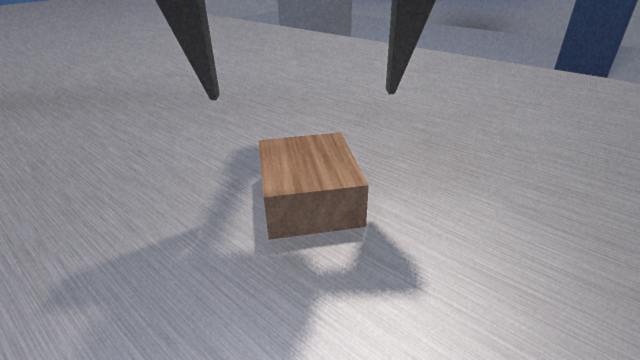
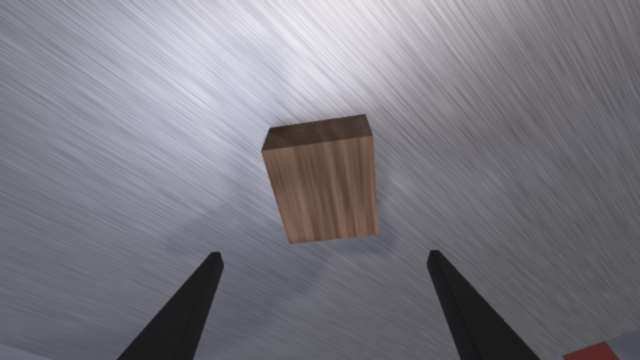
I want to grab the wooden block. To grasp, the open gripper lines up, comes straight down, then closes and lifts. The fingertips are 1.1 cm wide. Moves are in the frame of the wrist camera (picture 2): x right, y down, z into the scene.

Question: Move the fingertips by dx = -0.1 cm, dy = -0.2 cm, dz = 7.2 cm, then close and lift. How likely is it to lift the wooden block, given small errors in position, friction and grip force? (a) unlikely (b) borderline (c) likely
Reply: a

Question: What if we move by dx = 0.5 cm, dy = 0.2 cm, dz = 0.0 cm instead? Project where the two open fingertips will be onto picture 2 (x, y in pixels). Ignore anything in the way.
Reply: (232, 262) and (438, 261)

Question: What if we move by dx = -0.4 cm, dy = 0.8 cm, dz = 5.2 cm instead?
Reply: (243, 248) and (390, 247)

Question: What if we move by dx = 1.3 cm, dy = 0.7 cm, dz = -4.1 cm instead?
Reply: (216, 317) and (519, 315)

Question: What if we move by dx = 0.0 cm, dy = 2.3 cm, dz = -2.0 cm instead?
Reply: (204, 329) and (447, 328)

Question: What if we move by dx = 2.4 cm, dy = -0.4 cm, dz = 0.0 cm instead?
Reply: (274, 250) and (481, 248)

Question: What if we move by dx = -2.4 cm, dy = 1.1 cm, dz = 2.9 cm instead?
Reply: (196, 264) and (365, 263)

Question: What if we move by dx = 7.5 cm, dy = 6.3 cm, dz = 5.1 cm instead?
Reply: (365, 334) and (514, 333)

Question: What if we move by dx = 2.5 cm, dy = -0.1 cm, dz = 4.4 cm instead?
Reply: (286, 236) and (441, 235)
